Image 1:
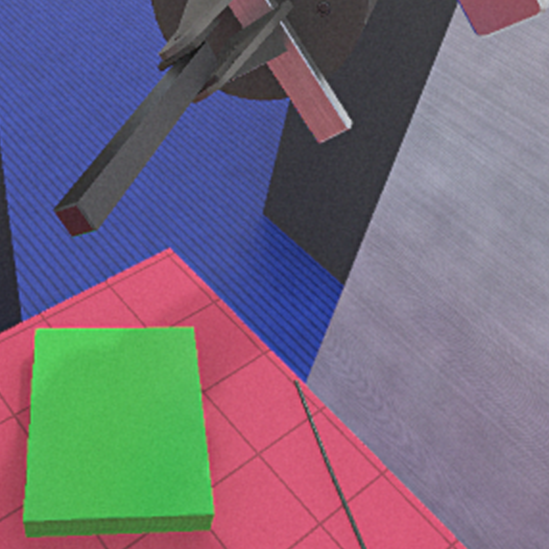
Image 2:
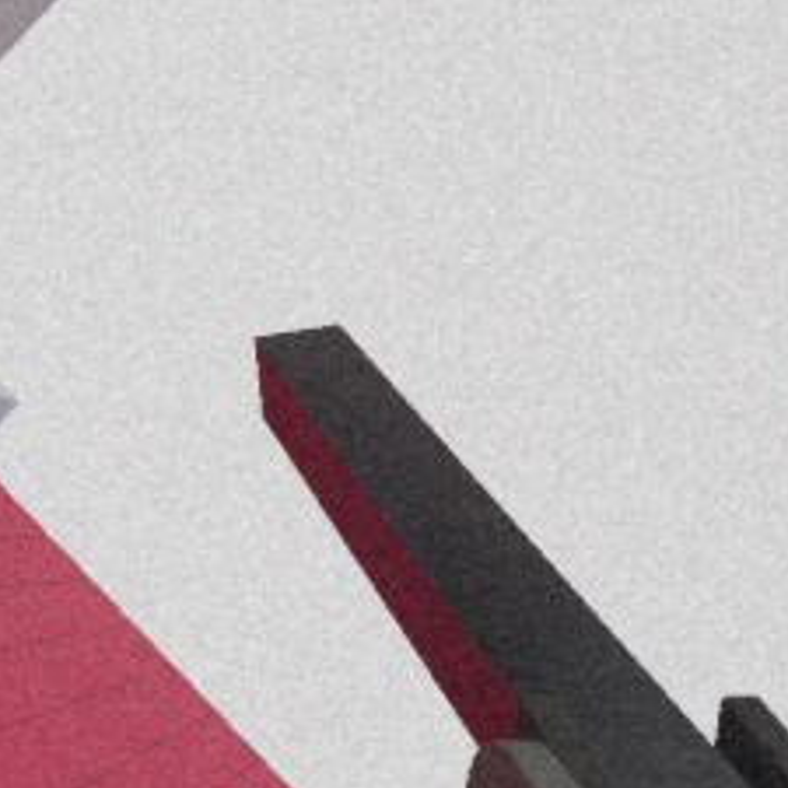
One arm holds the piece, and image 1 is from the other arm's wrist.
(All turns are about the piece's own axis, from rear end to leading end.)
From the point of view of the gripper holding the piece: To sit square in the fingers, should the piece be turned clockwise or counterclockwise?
Clockwise

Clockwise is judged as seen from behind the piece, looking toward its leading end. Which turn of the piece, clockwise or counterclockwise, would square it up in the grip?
Clockwise

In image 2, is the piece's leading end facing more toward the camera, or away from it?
Away
